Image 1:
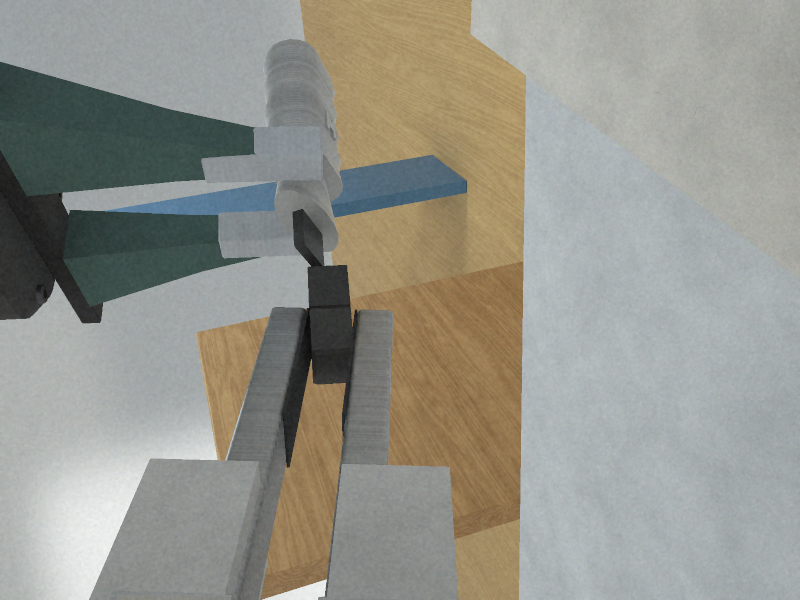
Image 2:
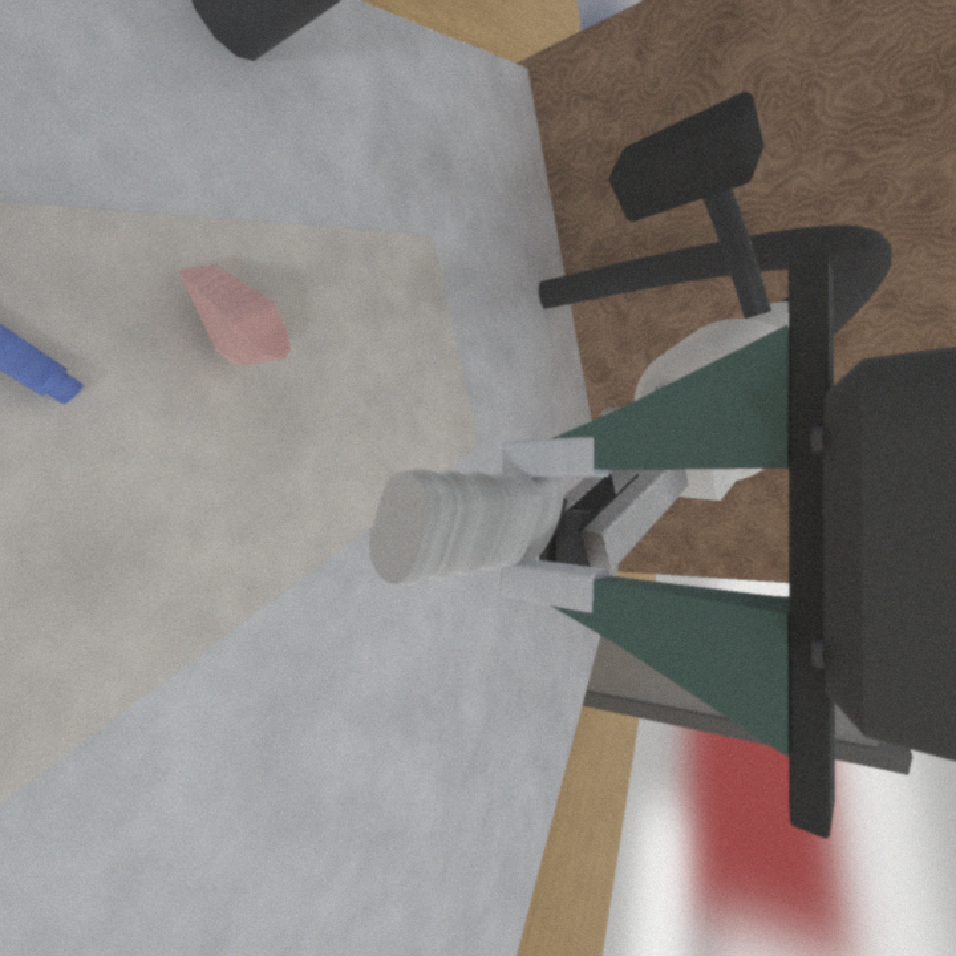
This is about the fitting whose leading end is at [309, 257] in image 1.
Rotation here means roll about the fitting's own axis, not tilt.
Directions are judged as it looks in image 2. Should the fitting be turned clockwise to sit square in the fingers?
no
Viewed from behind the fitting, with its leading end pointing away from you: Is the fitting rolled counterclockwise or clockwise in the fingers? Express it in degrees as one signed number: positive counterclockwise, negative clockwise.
-23
